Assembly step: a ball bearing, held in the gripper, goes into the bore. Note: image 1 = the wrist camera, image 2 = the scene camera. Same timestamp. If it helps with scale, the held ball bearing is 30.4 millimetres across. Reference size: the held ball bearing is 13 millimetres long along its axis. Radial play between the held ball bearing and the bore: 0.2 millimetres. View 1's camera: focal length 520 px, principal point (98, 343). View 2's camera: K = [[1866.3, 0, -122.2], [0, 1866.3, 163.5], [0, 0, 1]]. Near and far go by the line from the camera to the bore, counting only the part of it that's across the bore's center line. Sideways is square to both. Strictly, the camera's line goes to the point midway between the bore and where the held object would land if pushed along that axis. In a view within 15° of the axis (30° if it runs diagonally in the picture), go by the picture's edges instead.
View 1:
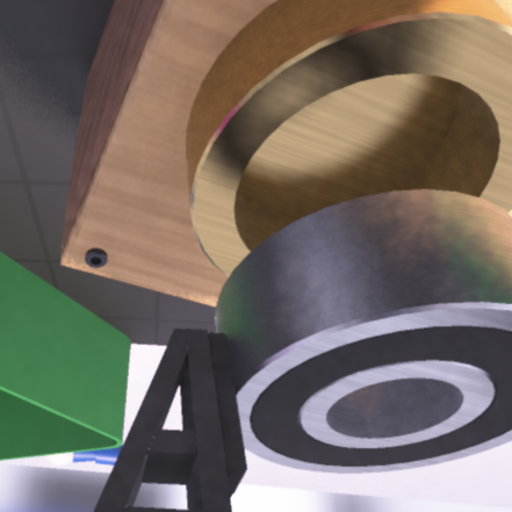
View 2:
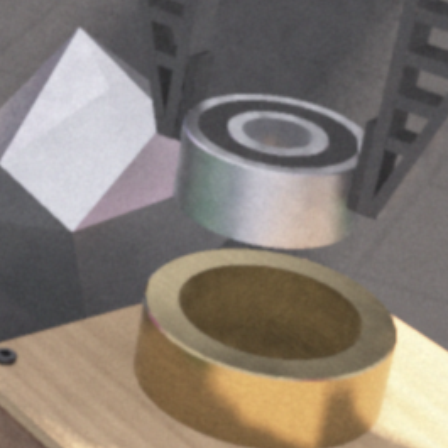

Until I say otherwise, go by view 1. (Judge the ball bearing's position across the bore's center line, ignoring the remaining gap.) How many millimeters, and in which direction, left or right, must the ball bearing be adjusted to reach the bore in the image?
3.7 mm, right
